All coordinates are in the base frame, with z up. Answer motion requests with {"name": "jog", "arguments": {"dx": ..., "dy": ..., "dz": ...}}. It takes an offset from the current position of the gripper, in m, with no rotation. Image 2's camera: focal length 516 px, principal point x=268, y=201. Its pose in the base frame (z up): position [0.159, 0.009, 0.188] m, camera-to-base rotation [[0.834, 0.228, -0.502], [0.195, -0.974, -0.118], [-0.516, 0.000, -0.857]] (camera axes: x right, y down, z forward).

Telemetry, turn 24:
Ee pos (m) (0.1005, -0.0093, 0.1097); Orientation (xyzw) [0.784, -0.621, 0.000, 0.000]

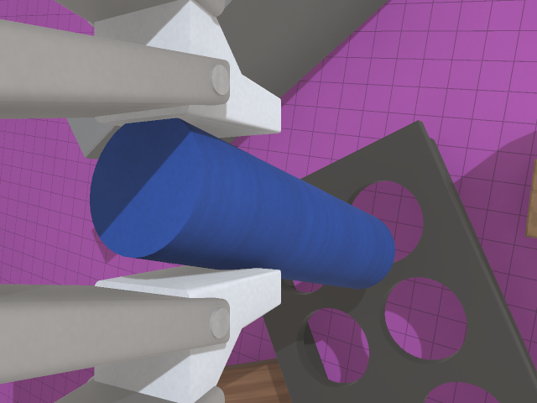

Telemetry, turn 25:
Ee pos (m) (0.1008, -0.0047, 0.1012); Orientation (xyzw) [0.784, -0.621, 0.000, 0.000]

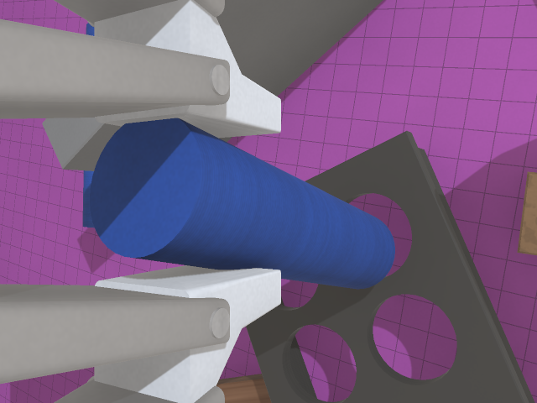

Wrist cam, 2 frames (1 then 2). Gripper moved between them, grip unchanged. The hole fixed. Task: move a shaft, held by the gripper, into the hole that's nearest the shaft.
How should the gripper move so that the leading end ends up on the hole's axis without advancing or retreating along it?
{"name": "jog", "arguments": {"dx": -0.0006, "dy": 0.0041, "dz": 0.0000}}
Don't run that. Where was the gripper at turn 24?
(0.1005, -0.0093, 0.1097)
